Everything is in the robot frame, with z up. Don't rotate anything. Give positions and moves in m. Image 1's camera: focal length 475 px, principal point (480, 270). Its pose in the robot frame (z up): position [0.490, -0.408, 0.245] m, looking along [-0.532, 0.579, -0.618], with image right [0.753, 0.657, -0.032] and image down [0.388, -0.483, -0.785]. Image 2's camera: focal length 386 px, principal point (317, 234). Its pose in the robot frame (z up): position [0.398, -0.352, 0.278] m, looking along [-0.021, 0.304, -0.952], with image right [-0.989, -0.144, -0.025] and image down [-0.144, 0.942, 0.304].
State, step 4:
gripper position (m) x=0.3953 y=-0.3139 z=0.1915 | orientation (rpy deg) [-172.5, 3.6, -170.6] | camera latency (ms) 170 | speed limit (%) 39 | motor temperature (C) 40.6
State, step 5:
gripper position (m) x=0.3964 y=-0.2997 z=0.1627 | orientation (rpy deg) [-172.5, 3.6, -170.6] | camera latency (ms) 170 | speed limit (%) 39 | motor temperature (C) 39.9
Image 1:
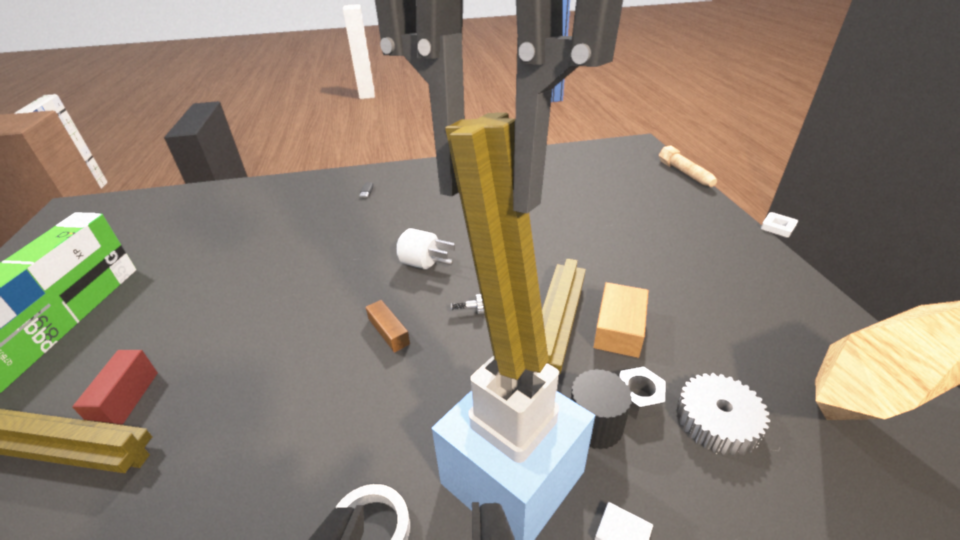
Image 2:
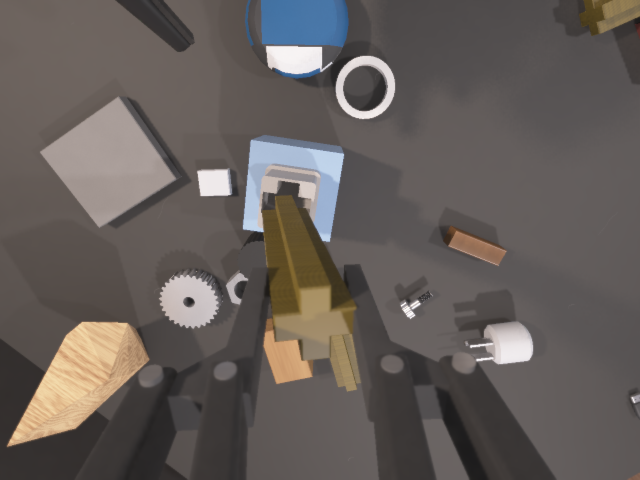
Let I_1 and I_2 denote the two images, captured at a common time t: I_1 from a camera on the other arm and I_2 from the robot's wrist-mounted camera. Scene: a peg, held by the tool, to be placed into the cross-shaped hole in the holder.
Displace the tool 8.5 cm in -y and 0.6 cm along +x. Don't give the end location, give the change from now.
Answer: x=0.0060 y=-0.0850 z=0.0000
